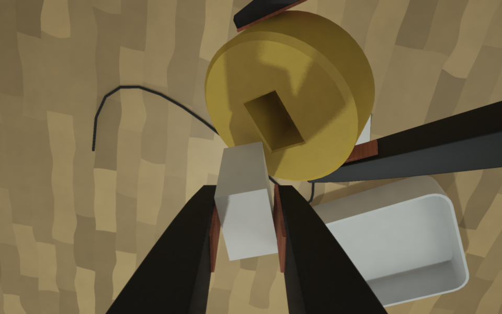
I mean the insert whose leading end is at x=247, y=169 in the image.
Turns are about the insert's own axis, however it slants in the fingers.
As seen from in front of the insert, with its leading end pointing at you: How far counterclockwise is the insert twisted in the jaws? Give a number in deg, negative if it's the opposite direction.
-11
